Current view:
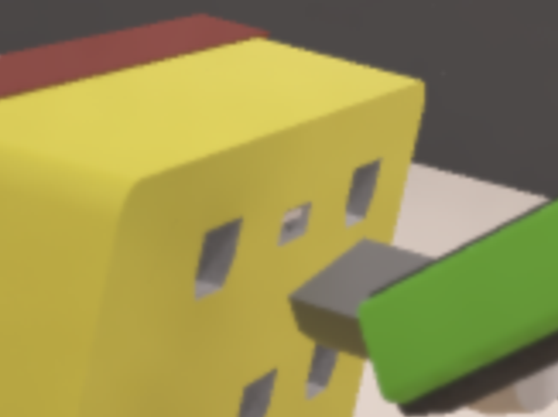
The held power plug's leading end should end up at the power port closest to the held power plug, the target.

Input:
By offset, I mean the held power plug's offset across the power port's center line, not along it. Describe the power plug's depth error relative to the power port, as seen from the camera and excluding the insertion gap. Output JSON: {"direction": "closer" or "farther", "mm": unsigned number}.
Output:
{"direction": "farther", "mm": 3}
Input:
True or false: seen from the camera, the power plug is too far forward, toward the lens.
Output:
False
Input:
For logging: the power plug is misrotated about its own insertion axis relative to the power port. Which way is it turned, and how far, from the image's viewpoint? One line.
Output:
counterclockwise 30 degrees
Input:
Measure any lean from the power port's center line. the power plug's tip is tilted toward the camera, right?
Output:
no
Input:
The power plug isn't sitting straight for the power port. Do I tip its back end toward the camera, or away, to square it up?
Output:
Away
